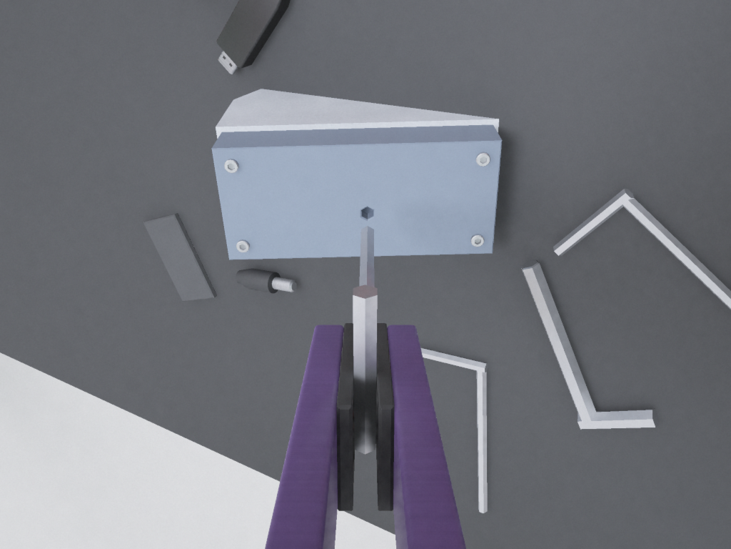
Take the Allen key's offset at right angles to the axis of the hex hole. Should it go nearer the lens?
No

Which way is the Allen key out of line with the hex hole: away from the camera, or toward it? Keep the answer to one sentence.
It is out of line toward the camera.

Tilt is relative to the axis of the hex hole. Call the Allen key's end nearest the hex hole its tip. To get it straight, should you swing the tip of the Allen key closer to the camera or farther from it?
closer
